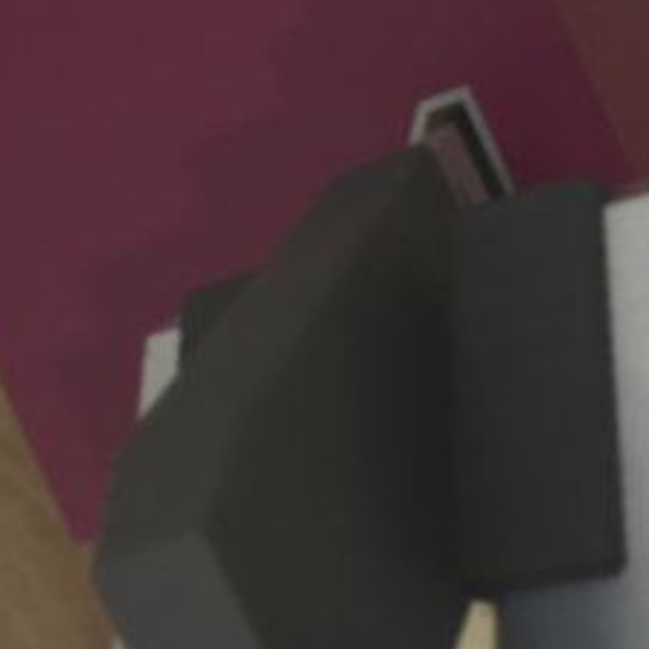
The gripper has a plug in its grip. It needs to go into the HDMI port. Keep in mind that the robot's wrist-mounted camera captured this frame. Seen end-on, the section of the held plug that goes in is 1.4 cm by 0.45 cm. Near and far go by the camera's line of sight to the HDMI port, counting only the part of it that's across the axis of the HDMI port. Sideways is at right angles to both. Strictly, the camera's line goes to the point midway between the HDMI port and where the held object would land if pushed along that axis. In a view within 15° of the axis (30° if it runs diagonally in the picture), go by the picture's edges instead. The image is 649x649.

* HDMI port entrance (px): [475, 197]
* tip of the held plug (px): [469, 225]
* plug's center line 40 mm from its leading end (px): [276, 584]
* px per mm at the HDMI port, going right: 13.7
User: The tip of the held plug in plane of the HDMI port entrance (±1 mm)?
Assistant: no
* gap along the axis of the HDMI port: 0.0082 m
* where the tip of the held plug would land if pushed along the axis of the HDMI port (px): [508, 177]
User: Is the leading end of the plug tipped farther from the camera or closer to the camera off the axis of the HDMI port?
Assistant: farther
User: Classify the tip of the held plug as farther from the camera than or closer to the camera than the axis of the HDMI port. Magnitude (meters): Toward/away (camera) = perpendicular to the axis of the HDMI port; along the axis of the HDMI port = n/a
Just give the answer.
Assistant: closer, 0.0032 m
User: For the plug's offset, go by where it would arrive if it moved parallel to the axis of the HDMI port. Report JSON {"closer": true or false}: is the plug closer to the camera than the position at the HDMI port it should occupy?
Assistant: {"closer": true}
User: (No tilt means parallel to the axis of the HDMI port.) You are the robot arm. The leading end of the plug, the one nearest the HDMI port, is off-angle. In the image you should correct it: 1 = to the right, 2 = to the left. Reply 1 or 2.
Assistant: 1
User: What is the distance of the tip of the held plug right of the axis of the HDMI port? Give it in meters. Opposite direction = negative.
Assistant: 0.0009
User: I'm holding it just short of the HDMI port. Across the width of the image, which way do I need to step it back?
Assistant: To the left.
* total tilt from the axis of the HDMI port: 8.9°
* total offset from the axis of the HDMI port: 0.0033 m
